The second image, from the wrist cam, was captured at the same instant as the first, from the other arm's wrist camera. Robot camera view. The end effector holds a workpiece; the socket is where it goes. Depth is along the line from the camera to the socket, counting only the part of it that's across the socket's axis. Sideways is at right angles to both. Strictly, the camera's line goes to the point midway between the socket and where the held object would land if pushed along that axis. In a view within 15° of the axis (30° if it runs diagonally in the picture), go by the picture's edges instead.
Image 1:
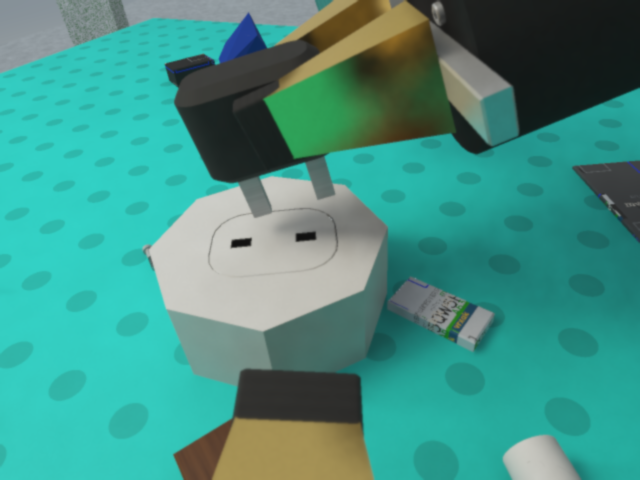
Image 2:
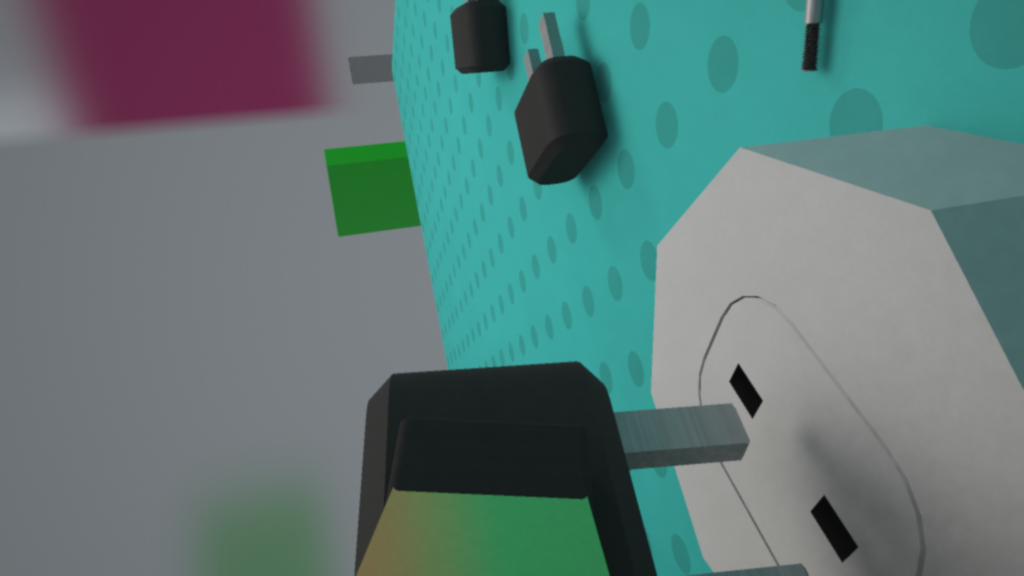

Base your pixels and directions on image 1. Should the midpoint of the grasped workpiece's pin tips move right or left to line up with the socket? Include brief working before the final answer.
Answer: Tip at (294, 204), socket at (273, 239)
Gap along the axis ≈ 9.7 mm
Pushed straight in, it lands at (297, 227)
Its miss has a component of 25.9 px right
Scale that way ≈ 2.91 px/mm
Offset = 25.9 / 2.91 = 8.9 mm
Final answer: Left

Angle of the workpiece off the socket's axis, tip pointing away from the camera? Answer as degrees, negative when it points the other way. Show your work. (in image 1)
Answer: Tip at (294, 204)
30 mm back along its center line: (264, 125)
If it were straight, that would be at (282, 120)
The difference has a component of 0.8 px towards the camera
At about 1.41 px/mm, that's 0.8 / 1.41 = 0.6 mm
Its back end leans asin(0.6 / 30) = 1° that way, so its tip points away from the camera
Final answer: +1

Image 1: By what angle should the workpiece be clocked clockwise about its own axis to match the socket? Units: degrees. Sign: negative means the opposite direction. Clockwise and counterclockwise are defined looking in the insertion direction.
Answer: +4

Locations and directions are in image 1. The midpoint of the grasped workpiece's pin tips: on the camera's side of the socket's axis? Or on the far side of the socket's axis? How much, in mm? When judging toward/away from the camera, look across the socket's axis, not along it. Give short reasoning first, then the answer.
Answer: Image 1: tip at (294, 204), socket at (273, 239)
Image 2: tip at (772, 506), socket at (785, 454)
Let g be the gap along the axis, d the offset away from image 1's camera, and s the offset to the right in image 1
s ≈ 8.9 mm
In image 1 it looks 10.5 mm out along the axis: 0.79 g + 0.61 d - 0.02 s = 10.5
In image 2 it looks 3.6 mm out along the axis: 0.84 g - 0.47 d - 0.26 s = 3.6
Solving: g = 9.8 mm, d = 4.9 mm
Final answer: Far side, 4.9 mm

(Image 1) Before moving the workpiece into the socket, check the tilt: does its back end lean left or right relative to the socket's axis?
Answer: Left

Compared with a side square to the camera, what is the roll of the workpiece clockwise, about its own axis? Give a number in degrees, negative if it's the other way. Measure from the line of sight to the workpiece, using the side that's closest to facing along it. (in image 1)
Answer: +7
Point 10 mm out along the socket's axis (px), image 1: (269, 215)
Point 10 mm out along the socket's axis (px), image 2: (722, 470)
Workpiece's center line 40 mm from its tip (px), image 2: (440, 537)
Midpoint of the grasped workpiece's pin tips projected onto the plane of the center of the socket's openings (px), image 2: (839, 488)

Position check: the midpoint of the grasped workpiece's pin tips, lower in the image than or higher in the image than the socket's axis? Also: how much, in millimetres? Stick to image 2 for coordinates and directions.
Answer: Lower, 5.7 mm
